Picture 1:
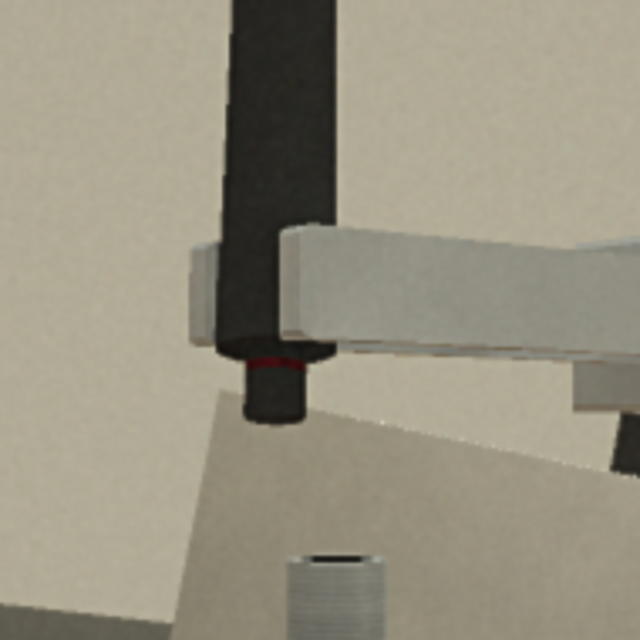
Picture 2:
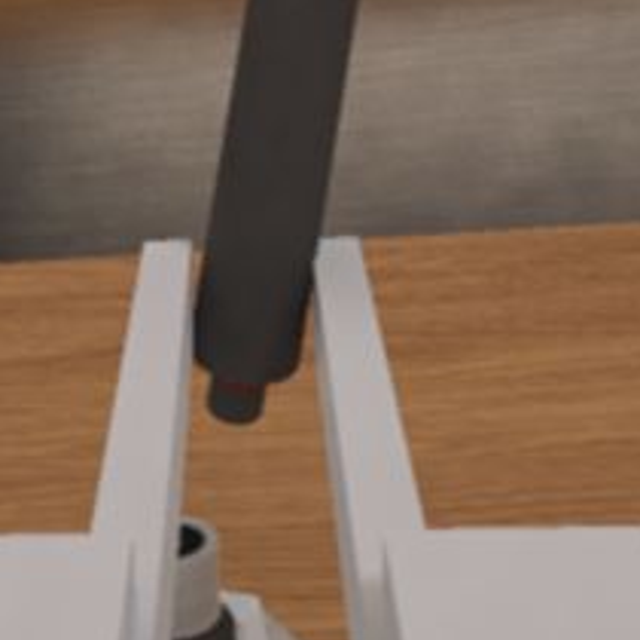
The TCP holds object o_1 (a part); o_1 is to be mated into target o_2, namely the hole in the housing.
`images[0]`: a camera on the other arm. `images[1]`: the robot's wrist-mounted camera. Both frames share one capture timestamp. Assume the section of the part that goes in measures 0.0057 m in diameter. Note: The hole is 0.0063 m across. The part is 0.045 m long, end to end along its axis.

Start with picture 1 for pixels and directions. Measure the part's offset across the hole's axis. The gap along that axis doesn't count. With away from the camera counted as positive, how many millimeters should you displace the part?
-4 mm
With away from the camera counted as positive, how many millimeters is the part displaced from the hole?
4 mm
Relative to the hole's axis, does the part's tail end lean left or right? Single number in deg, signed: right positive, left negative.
1
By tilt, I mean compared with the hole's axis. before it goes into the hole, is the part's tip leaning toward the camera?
yes
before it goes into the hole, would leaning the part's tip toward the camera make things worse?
yes
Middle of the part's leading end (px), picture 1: (274, 419)
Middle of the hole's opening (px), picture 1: (336, 559)
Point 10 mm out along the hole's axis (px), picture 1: (336, 444)
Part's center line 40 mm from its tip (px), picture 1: (283, 11)
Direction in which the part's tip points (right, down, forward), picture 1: [-0.01, 0.97, -0.24]
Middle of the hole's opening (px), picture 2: (173, 540)
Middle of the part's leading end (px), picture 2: (234, 409)
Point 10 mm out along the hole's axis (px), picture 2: (170, 443)
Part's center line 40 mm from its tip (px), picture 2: (298, 25)
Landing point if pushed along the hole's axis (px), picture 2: (236, 525)
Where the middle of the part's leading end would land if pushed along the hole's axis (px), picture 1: (274, 555)
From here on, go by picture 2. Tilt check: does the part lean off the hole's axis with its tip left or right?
Left
